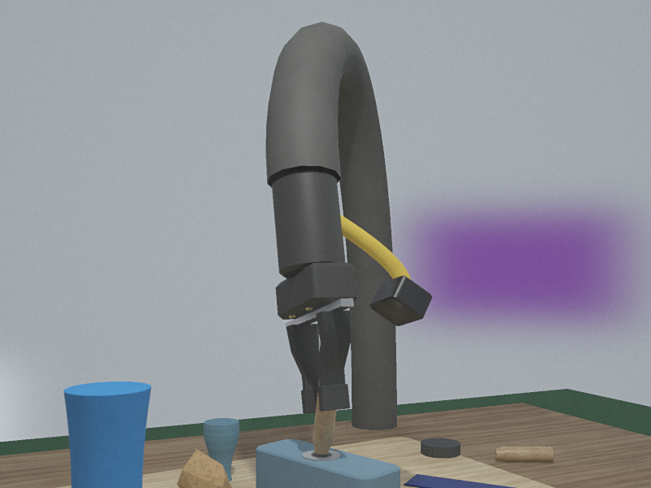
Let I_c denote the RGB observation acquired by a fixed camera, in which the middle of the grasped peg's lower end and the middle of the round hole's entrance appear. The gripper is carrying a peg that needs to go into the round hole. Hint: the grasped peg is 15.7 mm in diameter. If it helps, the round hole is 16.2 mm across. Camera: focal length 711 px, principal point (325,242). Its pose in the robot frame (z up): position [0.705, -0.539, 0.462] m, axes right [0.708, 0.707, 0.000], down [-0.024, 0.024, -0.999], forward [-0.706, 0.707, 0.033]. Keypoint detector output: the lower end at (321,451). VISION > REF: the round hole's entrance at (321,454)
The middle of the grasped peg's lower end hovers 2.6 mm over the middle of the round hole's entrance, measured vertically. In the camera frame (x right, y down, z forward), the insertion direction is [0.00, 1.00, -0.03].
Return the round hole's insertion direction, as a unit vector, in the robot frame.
[0.00, 0.00, -1.00]
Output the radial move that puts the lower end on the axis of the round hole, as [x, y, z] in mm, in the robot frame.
[0.0, 0.0, 0.0]
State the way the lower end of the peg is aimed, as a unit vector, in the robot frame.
[-0.23, 0.09, -0.97]
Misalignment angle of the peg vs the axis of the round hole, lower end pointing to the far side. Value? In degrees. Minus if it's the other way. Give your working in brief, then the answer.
If it were straight, the peg would be seen about 76° from end-on
It's seen about 63° from end-on
Its tail end leans 76 - 63 = 13° to the near side, so its lower end points to the far side
So: +13
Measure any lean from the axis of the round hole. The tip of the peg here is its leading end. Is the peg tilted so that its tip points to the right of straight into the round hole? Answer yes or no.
no
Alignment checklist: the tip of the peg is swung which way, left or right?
left
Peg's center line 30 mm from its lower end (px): (325,415)
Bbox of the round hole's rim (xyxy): [311, 452, 331, 457]
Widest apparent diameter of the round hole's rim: 21 px
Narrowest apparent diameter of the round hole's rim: 6 px
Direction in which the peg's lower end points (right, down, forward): [-0.10, 0.98, 0.19]
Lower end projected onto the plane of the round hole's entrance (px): (321,454)
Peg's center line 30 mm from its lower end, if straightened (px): (321,412)
